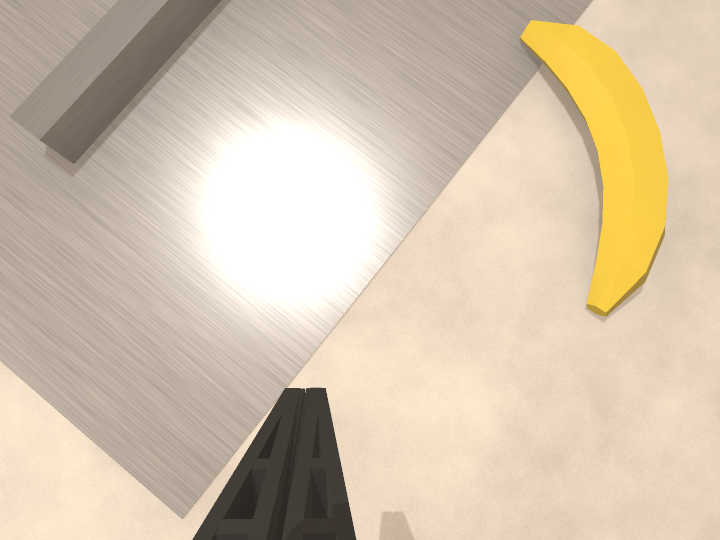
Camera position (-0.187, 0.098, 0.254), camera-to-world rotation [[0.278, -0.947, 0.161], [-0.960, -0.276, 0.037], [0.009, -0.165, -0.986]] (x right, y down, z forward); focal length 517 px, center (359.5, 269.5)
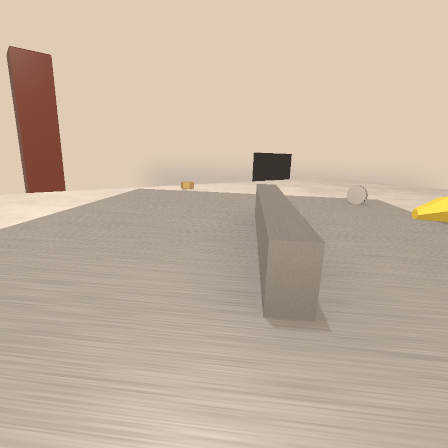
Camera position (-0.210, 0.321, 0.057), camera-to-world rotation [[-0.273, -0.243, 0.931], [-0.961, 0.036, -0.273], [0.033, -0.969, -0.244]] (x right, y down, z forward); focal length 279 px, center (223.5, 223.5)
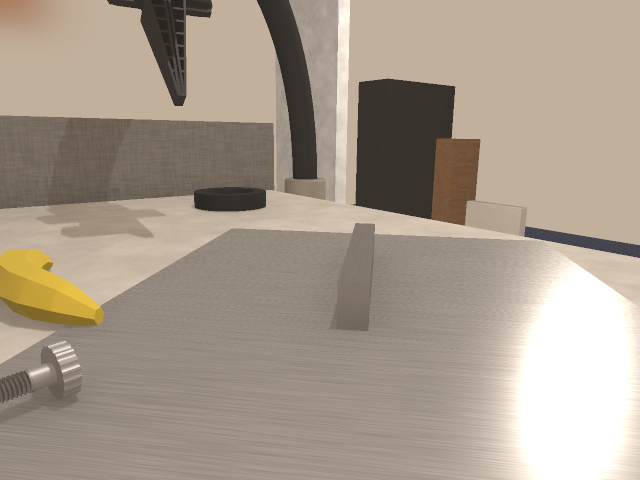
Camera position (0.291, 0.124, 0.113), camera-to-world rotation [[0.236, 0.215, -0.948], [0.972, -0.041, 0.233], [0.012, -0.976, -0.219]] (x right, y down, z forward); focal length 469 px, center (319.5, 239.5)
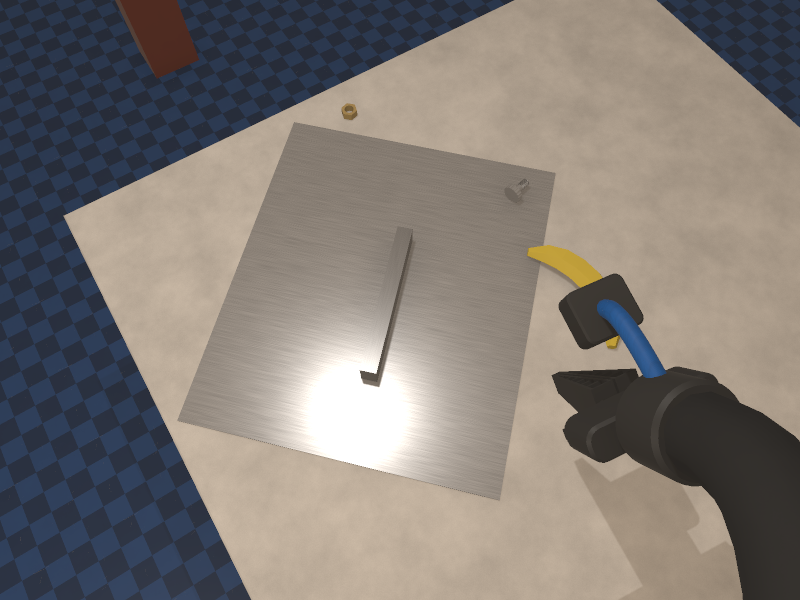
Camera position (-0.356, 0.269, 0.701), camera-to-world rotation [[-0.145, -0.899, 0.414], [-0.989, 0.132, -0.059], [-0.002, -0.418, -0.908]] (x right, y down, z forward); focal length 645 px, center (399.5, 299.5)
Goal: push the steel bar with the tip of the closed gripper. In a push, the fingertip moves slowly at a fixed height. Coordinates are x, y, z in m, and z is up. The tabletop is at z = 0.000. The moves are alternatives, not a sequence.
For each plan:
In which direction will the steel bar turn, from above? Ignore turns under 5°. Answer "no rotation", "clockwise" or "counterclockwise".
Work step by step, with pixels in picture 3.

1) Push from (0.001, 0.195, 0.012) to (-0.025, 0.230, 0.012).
Center of mass: (360, 264)
Path: (319, 288) to (356, 274)
Looking along the push, its line passes 0.009 m right of the center of mass.
Pushing on the right turns it counterclockwise.
Answer: counterclockwise

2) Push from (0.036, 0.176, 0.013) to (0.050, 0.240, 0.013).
Center of mass: (360, 264)
Path: (301, 307) to (412, 308)
Looking along the push, its line passes 0.091 m right of the center of mass.
Pushing on the right turns it counterclockwise.
Answer: counterclockwise

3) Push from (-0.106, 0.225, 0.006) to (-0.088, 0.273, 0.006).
Center of mass: (360, 264)
Path: (323, 255) to (381, 258)
Looking along the push, its line passes 0.054 m left of the center of mass.
Pushing on the left turns it clockwise.
Answer: clockwise
